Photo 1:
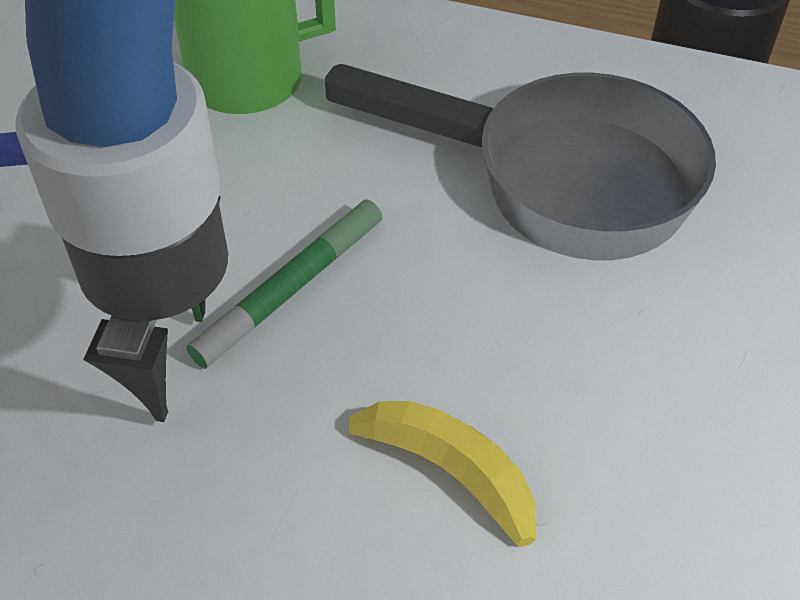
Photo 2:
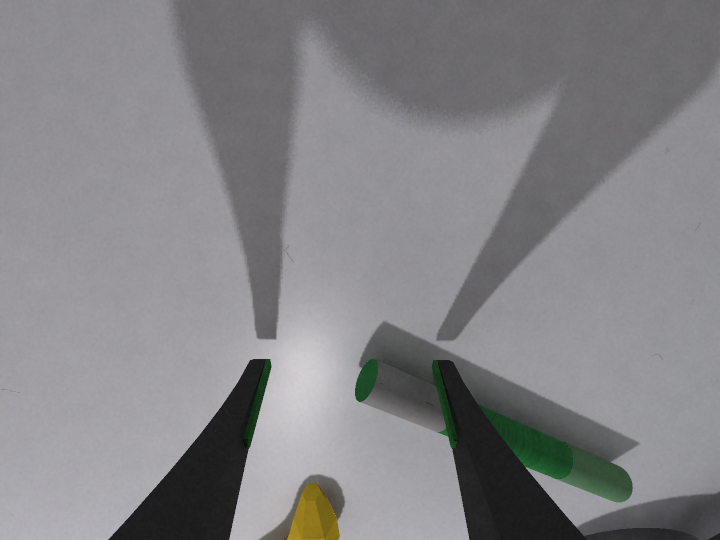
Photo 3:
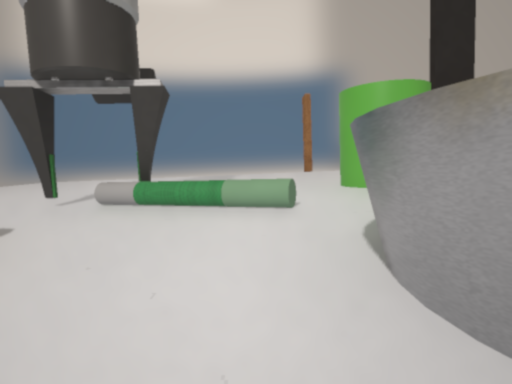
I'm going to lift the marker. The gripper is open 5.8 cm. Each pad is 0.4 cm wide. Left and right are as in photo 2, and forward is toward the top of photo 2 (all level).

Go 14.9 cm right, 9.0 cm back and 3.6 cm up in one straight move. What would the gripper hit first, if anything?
Nothing
